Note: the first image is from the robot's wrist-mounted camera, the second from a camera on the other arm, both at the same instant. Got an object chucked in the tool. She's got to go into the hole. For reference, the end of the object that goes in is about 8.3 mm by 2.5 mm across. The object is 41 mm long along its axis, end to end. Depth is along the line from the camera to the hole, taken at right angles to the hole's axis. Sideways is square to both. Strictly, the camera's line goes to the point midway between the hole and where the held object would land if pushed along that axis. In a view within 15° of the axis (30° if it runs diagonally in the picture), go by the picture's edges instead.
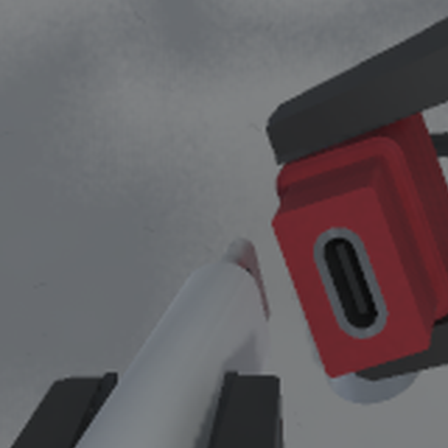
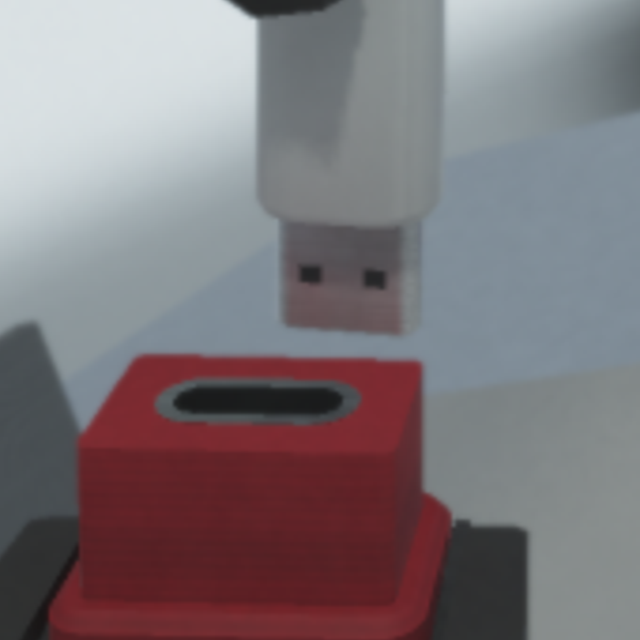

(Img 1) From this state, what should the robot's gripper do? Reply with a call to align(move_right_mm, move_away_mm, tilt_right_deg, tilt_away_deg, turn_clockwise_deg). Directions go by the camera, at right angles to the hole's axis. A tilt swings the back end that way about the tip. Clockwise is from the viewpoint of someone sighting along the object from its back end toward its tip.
align(8.4, -3.6, 1, -1, -7)
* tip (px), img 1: (249, 281)
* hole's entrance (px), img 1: (350, 282)
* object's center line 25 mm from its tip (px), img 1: (161, 438)
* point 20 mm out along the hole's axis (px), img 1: (308, 403)
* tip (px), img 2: (349, 324)
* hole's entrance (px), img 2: (258, 401)
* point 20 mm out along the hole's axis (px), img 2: (254, 25)
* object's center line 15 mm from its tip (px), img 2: (351, 65)
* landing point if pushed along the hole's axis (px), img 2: (349, 328)
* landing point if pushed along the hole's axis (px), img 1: (250, 280)
